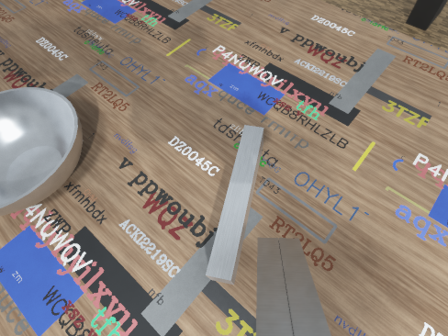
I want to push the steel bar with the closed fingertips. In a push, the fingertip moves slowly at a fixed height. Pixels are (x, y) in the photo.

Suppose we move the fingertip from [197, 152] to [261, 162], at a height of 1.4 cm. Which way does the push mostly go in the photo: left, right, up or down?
right

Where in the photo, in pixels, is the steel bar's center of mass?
[239, 197]

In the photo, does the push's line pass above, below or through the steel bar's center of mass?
Above it

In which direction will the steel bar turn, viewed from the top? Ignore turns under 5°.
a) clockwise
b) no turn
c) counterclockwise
a
